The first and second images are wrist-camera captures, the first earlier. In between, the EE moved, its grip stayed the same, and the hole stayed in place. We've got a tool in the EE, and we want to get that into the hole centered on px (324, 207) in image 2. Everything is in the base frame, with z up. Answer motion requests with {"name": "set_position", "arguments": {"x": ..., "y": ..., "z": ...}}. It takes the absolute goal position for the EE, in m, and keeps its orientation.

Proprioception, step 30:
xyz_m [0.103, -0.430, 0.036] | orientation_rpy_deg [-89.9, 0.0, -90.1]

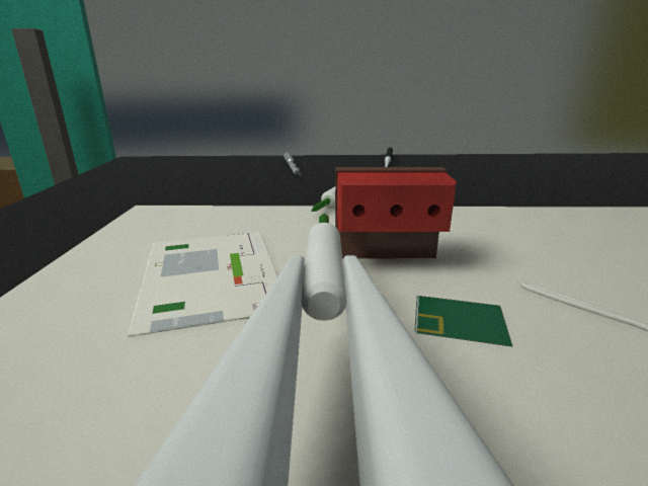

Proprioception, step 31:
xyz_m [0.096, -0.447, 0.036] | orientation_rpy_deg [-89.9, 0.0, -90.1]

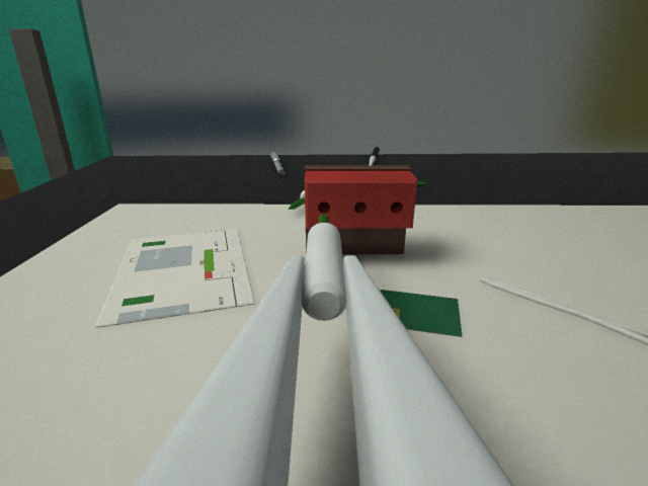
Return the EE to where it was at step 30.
{"name": "set_position", "arguments": {"x": 0.103, "y": -0.430, "z": 0.036}}
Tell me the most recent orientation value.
[-89.9, 0.0, -90.1]
